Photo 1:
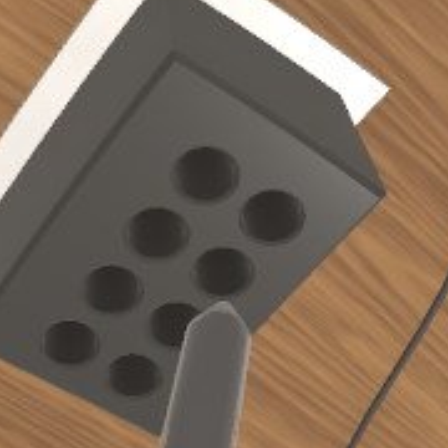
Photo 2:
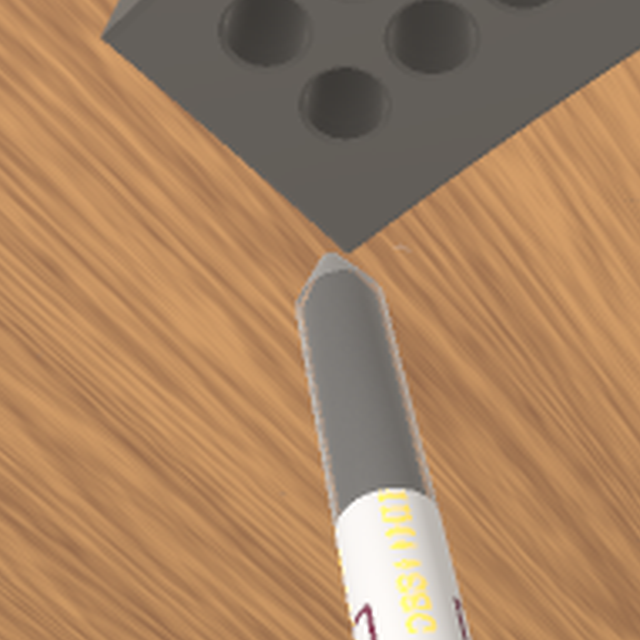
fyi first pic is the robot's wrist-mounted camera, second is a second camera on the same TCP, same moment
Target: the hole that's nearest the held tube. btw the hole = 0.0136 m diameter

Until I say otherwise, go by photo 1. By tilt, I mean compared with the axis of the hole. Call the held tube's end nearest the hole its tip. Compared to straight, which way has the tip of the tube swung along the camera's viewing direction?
Away from the camera

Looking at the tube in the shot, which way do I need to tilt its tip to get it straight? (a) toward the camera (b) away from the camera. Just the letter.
a

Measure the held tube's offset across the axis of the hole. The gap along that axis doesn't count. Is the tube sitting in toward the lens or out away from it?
out

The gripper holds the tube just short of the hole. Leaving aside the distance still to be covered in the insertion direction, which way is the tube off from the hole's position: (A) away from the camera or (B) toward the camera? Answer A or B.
A

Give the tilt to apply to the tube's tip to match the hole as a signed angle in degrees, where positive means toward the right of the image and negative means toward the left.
-10°

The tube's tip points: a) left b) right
b
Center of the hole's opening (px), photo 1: (205, 175)
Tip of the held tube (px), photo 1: (224, 307)
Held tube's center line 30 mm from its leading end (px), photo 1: (205, 405)
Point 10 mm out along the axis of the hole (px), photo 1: (208, 195)
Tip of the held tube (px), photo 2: (330, 261)
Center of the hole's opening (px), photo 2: (345, 106)
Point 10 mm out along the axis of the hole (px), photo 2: (342, 133)
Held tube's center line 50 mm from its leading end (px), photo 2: (386, 520)
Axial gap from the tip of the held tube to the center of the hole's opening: 52.5 mm
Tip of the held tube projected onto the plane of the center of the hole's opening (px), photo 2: (347, 94)
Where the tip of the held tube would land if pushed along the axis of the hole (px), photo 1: (205, 184)

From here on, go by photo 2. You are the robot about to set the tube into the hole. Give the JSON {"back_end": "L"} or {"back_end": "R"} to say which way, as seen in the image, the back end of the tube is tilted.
{"back_end": "R"}

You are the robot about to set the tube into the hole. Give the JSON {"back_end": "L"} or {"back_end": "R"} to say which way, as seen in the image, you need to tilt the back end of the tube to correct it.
{"back_end": "L"}

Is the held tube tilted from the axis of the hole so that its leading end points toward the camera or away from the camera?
Toward
